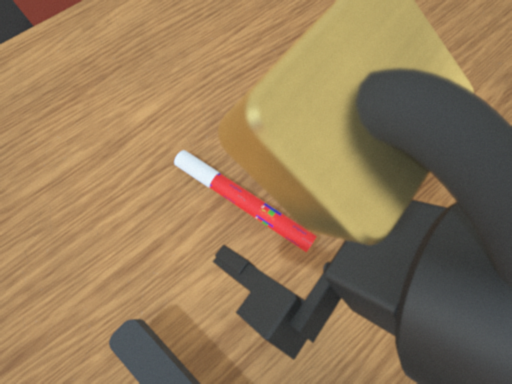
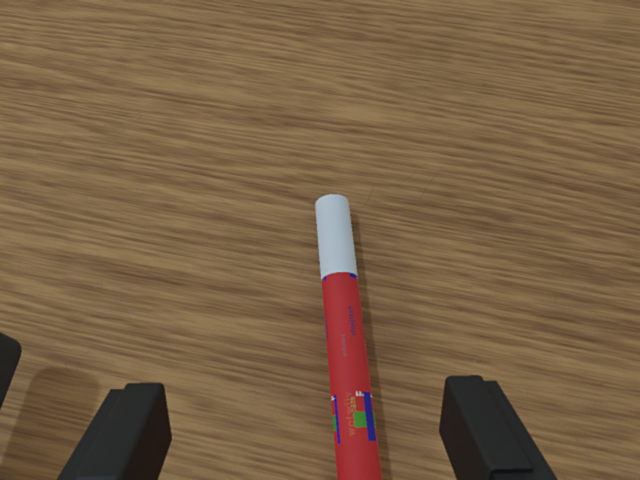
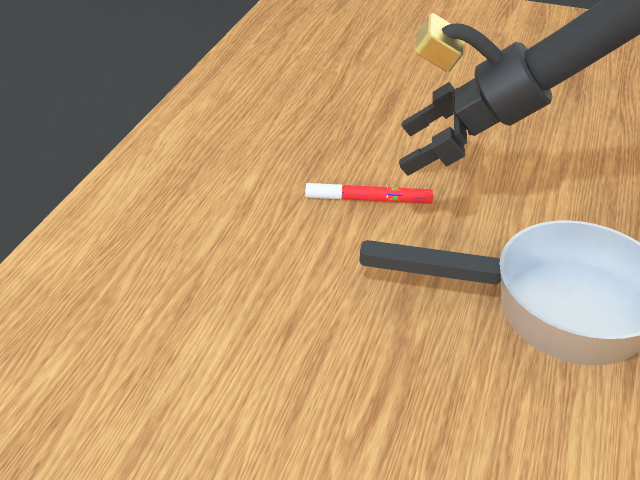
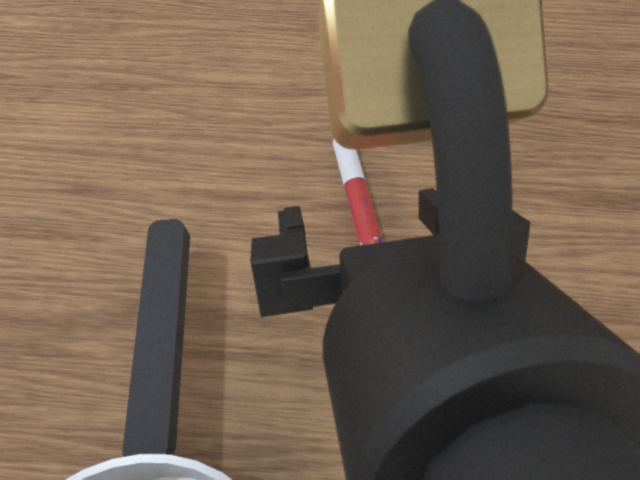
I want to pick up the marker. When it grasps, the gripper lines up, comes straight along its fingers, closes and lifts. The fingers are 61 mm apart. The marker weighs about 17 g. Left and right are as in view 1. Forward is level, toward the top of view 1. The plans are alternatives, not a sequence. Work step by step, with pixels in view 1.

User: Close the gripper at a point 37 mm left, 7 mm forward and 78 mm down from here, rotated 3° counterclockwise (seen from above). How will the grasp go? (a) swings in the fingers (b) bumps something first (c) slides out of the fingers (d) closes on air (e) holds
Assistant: Open fingertips: [196, 260] and [239, 202]
Their height above the table: 5 mm
Way in: a finger hits the marker at [266, 211].
Answer: b

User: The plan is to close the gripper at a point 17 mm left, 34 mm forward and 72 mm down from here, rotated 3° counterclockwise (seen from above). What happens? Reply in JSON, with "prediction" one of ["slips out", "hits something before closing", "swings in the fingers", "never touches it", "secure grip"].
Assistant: Open fingertips: [221, 226] and [261, 171]
Their height above the table: 11 mm
Way in: clear.
The fingers overlap it by 16 mm from their tips.
Width at the pads: 15 mm
Once gripped, the pads press on it head-on.
Weight: about 17 g
Center of mass: [242, 198]
The pads can hold that.
Answer: {"prediction": "secure grip"}

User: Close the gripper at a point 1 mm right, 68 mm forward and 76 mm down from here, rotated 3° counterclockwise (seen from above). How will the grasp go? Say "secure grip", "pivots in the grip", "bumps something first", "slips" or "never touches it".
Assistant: Open fingertips: [244, 190] and [281, 139]
Their height above the table: 7 mm
Way in: a finger hits the marker at [261, 207].
Answer: bumps something first

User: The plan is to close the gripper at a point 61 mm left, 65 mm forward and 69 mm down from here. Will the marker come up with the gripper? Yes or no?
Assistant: Open fingertips: [170, 189] and [215, 139]
Their height above the table: 13 mm
Way in: clear.
The fingers overlap it by 12 mm from their tips.
Width at the pads: 15 mm
Once gripped, the pads press on it about 5° from head-on.
Weight: about 17 g
Center of mass: [242, 198]
The pads can hold that.
Answer: Yes
